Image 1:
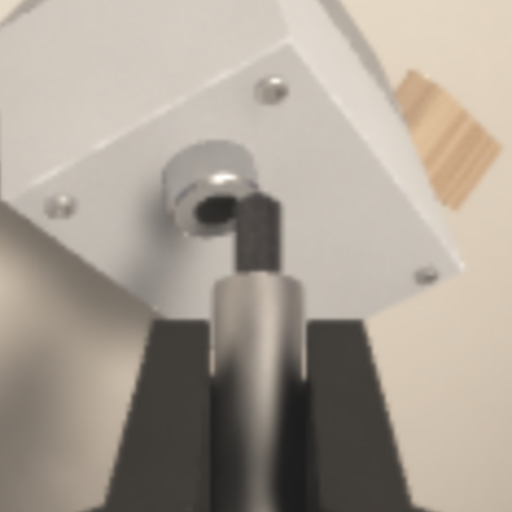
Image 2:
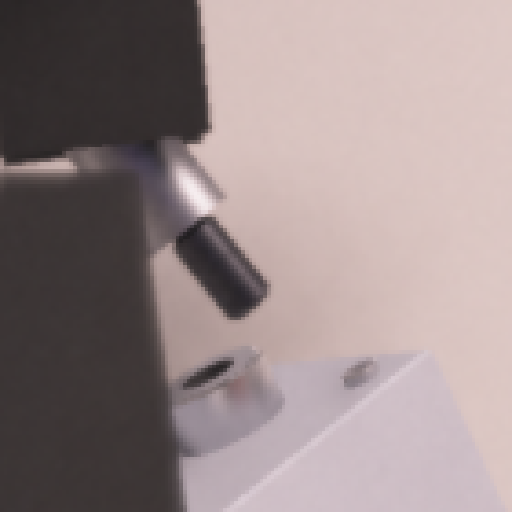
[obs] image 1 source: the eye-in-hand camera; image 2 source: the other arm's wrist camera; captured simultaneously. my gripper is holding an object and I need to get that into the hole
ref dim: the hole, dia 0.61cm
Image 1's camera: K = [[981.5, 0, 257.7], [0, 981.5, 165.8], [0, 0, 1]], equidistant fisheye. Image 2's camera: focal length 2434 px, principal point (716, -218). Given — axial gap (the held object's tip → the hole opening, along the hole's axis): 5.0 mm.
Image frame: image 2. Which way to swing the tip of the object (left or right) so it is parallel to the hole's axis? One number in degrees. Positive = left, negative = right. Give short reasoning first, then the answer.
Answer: Tip at (254, 308)
20 mm back along its center line: (134, 161)
If it were straight, that would be at (173, 139)
The difference has a component of 44.5 px left
At about 9.85 px/mm, that's 44.5 / 9.85 = 4.5 mm
Its tail end leans asin(4.5 / 20) = 13° that way, so its tip points right
Answer: 13
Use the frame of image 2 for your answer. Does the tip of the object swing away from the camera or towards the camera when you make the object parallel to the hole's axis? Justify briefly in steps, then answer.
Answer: If it were straight, the object would be seen about 76° from end-on
It's seen about 87° from end-on
Its tail end leans 87 - 76 = 11° away from the camera, so its tip points towards the camera
Answer: Away
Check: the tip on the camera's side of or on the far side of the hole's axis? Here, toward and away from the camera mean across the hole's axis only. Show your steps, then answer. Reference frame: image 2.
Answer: Image 2: tip at (254, 308), hole at (208, 374)
Image 1: tip at (258, 200), hole at (217, 209)
Let g be the gap along the axis, d the offset away from image 2's camera, and s the offset to the right in image 2
s ≈ 7.1 mm
In image 2 it looks 3.8 mm out along the axis: 0.97 g + 0.26 d = 3.8
In image 1 it looks 4.8 mm across the axis (right is positive): -0.99 d + 0.16 s = 4.8
Solving: g = 4.9 mm, d = -3.7 mm
Answer: Camera's side
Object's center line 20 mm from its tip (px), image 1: (258, 366)
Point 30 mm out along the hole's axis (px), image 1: (270, 425)
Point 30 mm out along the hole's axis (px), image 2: (87, 122)
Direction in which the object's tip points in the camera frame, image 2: [0.63, 0.77, 0.00]
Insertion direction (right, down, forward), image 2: [0.40, 0.91, 0.13]
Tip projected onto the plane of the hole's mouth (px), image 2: (274, 349)
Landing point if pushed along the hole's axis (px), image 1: (249, 168)
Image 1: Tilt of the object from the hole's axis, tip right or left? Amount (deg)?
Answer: 13 degrees right
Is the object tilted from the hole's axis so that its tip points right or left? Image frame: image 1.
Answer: Right
